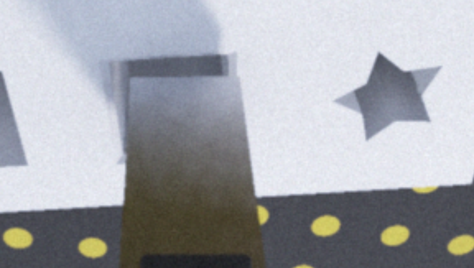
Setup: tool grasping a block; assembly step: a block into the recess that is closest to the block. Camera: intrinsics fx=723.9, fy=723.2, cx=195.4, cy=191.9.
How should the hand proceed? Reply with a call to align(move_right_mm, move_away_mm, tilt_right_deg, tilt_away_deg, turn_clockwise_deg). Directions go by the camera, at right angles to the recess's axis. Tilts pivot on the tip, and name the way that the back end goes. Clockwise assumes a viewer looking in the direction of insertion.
align(-3.0, 3.2, 0, 0, -3)
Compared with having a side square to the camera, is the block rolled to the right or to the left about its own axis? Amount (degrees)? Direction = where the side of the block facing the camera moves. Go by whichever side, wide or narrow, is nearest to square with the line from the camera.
1.5° right
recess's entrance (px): (172, 111)
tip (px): (185, 120)
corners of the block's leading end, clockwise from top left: (130, 76), (239, 75), (234, 159), (135, 160)
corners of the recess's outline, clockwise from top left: (107, 65), (228, 58), (231, 151), (122, 158)
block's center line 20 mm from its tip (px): (187, 176)
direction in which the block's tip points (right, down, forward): [-0.03, -0.68, 0.74]
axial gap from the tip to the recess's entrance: 8 mm
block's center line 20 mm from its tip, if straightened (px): (187, 176)
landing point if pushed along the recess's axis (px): (184, 100)
